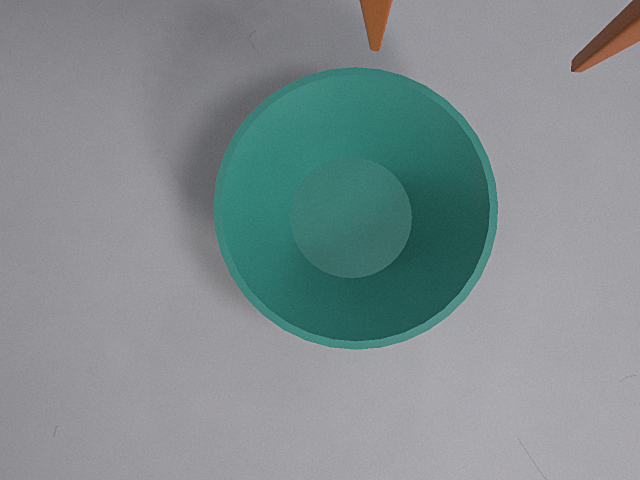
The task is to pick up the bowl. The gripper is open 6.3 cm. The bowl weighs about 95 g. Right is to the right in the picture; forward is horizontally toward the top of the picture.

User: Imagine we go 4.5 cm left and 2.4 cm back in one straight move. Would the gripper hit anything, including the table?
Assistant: No.
